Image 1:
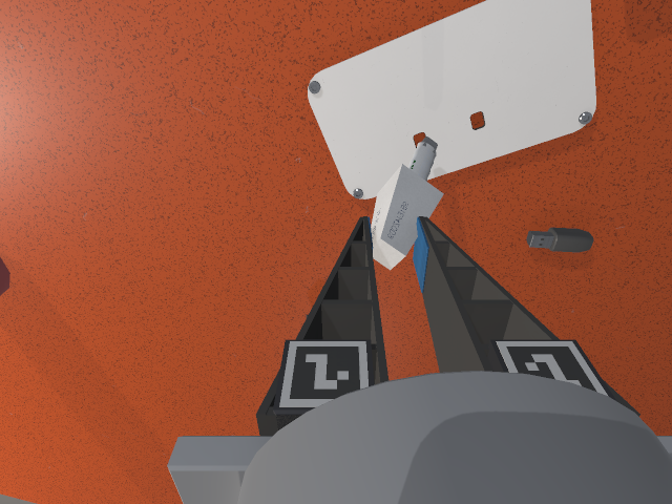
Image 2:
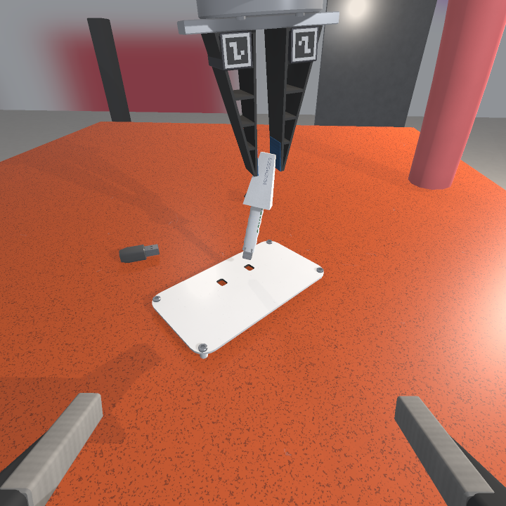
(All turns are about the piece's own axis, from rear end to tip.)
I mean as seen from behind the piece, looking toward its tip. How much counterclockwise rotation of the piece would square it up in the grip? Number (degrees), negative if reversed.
30

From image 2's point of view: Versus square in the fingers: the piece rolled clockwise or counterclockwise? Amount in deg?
30 degrees clockwise
